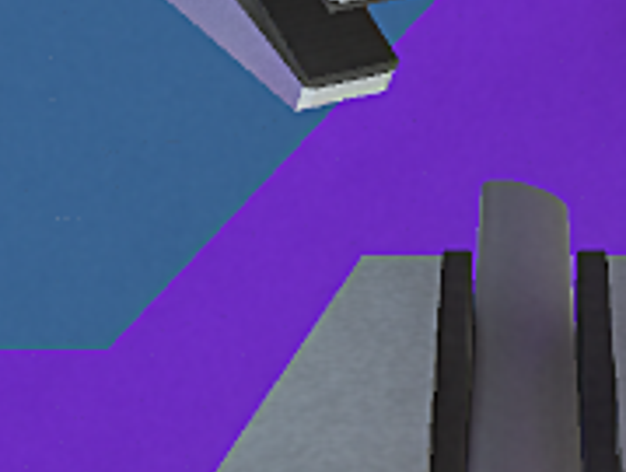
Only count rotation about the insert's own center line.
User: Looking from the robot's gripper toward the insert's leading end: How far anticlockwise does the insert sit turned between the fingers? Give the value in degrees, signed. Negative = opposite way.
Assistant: -19
